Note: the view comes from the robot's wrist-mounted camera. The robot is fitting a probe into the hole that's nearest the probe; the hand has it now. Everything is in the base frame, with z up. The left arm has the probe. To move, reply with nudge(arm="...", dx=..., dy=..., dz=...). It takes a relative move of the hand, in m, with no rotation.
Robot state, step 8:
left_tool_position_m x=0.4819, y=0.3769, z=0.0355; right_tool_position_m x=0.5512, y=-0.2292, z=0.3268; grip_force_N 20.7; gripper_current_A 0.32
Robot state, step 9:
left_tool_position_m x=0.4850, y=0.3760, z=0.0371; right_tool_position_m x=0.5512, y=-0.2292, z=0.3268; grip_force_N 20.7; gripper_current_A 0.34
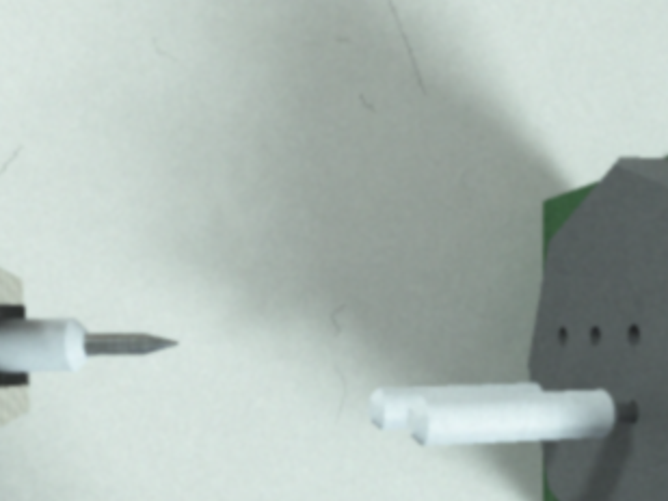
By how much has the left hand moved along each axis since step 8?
x=0.0031, y=-0.0009, z=0.0016
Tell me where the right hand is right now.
x=0.5512, y=-0.2292, z=0.3268
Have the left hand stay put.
nudge(arm="left", dx=0.0000, dy=0.0000, dz=0.0000)
